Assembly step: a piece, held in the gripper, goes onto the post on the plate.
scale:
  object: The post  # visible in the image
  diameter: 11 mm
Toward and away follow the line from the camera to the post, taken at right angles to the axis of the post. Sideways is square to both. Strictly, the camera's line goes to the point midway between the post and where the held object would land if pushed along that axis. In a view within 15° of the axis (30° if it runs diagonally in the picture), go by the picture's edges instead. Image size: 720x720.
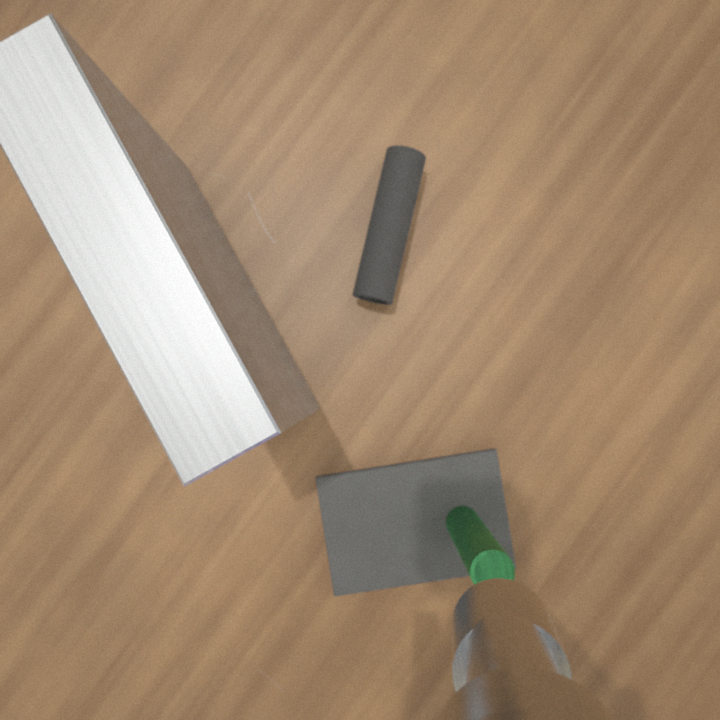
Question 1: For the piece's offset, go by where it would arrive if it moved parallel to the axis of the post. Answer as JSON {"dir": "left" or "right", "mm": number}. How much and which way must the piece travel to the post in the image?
{"dir": "right", "mm": 4.1}
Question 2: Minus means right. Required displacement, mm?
-4.1 mm
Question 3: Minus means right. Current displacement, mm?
4.1 mm
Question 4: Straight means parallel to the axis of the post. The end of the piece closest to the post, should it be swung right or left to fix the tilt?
It should be swung left.
